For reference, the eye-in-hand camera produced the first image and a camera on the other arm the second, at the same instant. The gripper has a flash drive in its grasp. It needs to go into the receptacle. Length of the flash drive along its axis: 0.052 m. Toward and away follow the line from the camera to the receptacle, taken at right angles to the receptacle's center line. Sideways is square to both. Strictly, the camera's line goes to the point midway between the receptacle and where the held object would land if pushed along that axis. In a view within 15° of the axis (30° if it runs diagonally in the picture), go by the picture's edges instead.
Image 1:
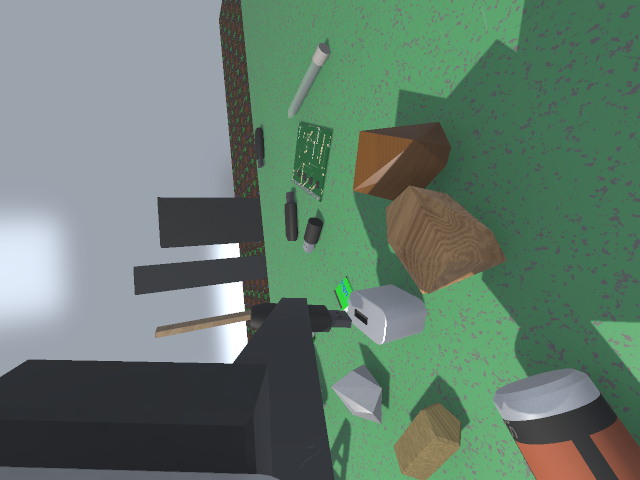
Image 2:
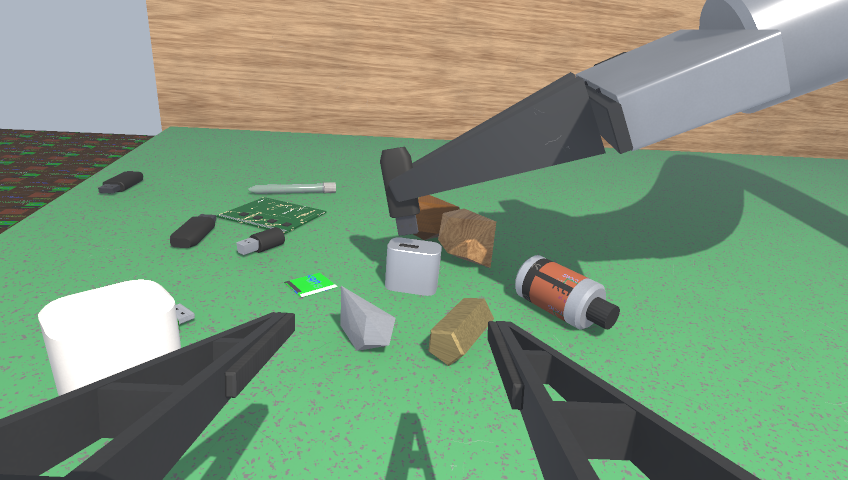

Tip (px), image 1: [347, 318]
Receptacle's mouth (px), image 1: [360, 316]
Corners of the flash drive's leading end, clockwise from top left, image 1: [345, 310], [352, 320], [350, 328], [343, 317]
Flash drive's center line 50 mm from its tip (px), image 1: [255, 316]
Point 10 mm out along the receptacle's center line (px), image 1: [345, 320]
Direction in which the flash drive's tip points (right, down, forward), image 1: [0.97, 0.10, 0.24]
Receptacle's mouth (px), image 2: [409, 245]
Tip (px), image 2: [408, 233]
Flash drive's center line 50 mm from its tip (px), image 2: [394, 152]
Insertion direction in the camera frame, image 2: [-0.09, 0.92, 0.38]
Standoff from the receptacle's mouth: 8.0 mm
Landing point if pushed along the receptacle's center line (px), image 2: [407, 245]
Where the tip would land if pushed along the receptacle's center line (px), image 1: [359, 316]
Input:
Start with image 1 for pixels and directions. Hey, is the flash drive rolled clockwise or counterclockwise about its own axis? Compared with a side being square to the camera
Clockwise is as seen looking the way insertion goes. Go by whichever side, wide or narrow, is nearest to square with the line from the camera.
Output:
Clockwise
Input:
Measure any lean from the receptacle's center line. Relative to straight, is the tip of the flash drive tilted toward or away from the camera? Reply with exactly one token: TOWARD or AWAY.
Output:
TOWARD
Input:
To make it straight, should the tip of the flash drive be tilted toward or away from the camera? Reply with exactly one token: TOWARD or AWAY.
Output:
AWAY
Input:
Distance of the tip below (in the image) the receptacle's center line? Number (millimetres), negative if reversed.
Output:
-0.4
